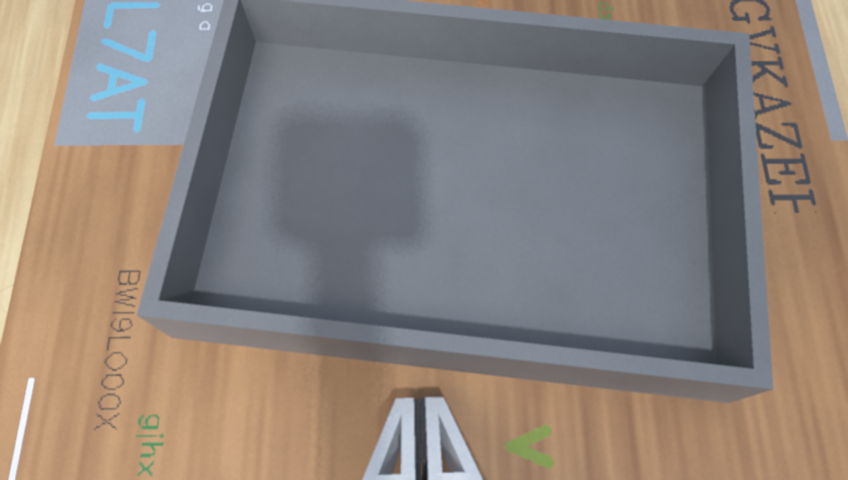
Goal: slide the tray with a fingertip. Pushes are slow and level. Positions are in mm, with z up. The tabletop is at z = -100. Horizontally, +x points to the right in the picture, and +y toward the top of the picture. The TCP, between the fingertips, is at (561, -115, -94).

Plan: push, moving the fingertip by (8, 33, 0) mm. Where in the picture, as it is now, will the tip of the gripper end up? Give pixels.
(449, 279)

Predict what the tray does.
It slides along with almost no turn.

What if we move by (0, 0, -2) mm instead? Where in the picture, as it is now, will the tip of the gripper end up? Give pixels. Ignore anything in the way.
(419, 410)
